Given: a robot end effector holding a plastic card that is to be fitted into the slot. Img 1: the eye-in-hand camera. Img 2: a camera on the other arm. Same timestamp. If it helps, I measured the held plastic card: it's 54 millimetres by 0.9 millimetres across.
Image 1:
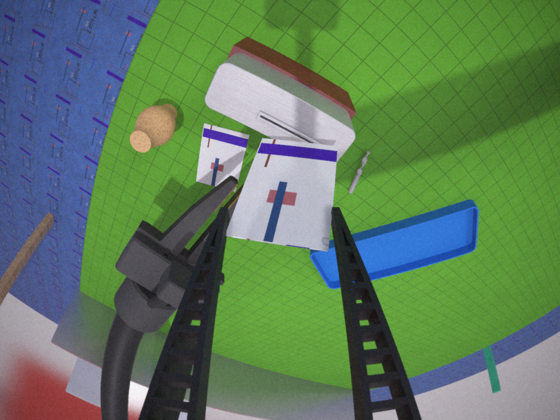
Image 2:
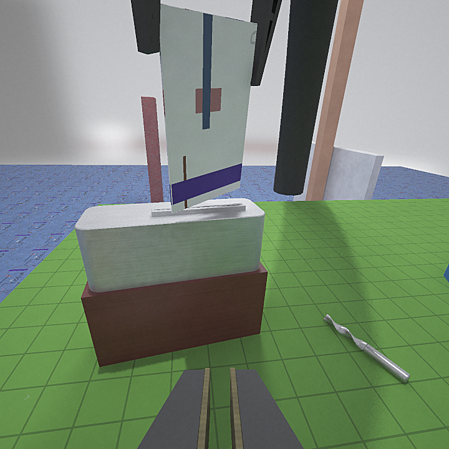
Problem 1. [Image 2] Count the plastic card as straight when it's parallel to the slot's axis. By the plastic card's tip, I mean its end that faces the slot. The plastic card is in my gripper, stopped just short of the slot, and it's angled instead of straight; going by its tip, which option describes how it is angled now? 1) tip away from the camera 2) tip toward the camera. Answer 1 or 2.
1

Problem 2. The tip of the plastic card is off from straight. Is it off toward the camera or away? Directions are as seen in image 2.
away

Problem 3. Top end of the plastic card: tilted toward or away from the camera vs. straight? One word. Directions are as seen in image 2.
toward

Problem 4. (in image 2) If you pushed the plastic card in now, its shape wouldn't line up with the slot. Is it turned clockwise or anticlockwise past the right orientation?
It's turned anticlockwise past it.

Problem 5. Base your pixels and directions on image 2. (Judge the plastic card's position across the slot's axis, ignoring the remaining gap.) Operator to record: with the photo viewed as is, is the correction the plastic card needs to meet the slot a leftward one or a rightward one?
Leftward
